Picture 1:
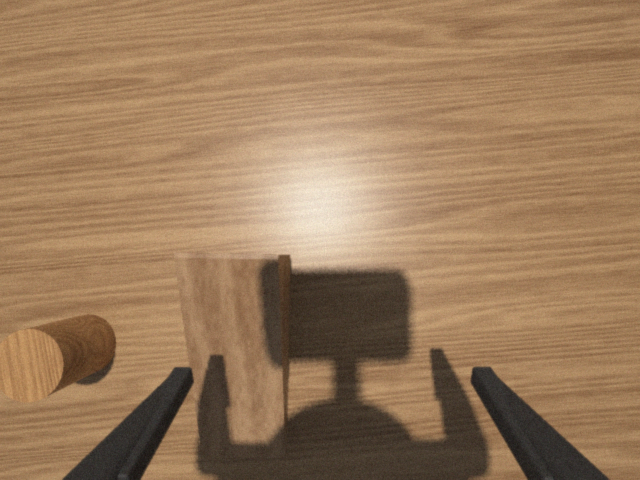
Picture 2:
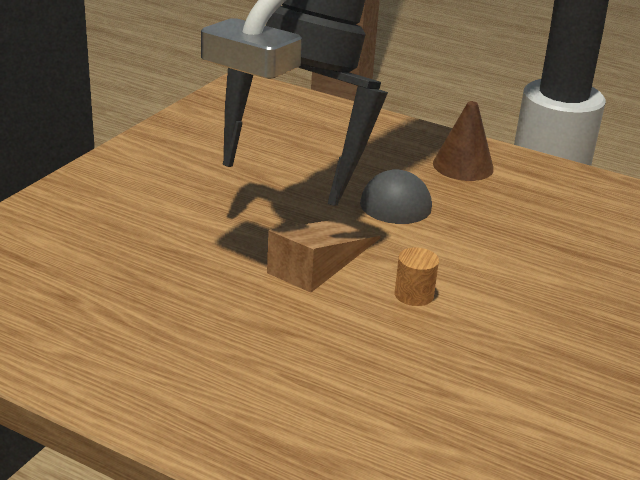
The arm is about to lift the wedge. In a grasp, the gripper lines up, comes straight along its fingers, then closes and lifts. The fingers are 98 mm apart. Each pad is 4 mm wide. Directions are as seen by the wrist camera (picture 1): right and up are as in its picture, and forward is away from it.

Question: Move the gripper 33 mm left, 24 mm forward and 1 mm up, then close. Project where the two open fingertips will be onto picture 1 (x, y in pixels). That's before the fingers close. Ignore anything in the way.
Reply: (138, 348) and (365, 347)

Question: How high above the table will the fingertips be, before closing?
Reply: 33 mm

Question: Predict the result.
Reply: The fingers miss it, and close on air.
